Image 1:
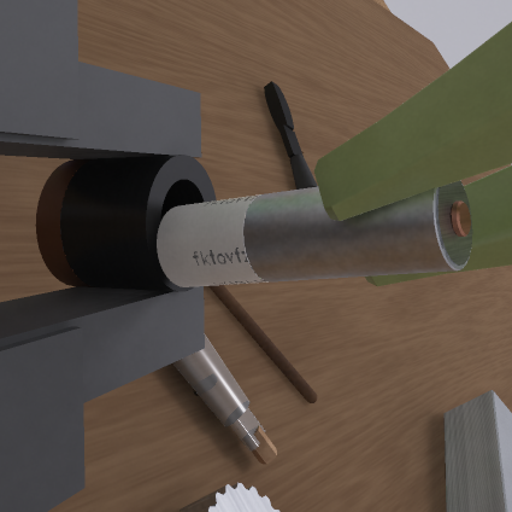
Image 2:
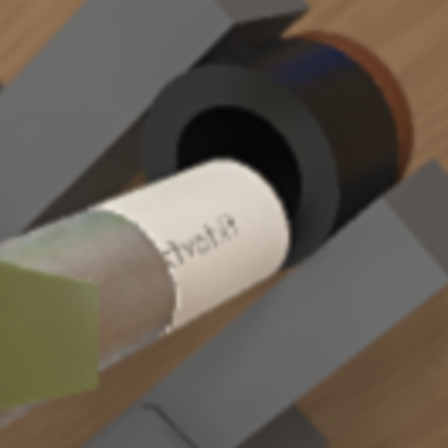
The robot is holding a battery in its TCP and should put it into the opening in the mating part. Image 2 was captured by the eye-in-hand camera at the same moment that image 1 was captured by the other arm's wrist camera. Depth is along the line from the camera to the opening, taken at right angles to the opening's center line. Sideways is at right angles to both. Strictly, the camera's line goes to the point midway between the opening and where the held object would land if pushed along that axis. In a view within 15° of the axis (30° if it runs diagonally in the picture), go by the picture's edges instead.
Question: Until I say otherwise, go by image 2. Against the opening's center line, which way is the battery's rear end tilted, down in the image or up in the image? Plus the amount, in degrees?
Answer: 4° up

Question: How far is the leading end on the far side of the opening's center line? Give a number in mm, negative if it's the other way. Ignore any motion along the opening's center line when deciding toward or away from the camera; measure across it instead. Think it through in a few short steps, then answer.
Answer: Image 2: leading end at (238, 220), opening at (238, 173)
Image 1: leading end at (182, 246), opening at (184, 222)
Let g be the gap along the axis, d the offset away from image 2's camera, and s the offset downward in image 2
s ≈ 4.5 mm
In image 2 it looks 2.8 mm out along the axis: 0.57 g + 0.82 d - 0.03 s = 2.8
In image 1 it looks -0.4 mm out along the axis: 0.85 g - 0.52 d - 0.07 s = -0.4
Solving: g = 1.5 mm, d = 2.6 mm
Final answer: +2.6

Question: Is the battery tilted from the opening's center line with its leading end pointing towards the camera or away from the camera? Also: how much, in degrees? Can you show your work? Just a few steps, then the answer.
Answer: If it were straight, the battery would be seen about 36° from end-on
It's seen about 44° from end-on
Its rear end leans 44 - 36 = 8° away from the camera, so its leading end points towards the camera
Final answer: 8° towards

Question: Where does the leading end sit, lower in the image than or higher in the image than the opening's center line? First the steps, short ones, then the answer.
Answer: Leading end at (238, 220), opening at (238, 173)
Gap along the axis ≈ 1.4 mm
Pushed straight in, it lands at (244, 216)
Its miss has a component of 40.3 px down in the image
Scale that way ≈ 8.99 px/mm
Offset = 40.3 / 8.99 = 4.5 mm
Final answer: Lower

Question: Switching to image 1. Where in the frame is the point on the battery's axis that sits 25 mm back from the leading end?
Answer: (303, 234)

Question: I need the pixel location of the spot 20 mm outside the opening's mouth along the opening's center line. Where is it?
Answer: (285, 223)

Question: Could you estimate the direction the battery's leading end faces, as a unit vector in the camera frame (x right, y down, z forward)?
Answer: [-0.82, 0.12, 0.57]

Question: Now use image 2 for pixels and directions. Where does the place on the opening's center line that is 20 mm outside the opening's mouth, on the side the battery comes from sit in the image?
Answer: (134, 230)

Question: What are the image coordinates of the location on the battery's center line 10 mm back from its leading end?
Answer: (177, 248)

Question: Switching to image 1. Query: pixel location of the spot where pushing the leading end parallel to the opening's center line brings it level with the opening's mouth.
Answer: (175, 246)

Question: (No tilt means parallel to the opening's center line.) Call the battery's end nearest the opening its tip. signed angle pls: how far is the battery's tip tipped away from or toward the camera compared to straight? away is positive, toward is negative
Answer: +8°

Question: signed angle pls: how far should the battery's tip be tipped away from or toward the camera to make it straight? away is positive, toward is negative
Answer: -8°
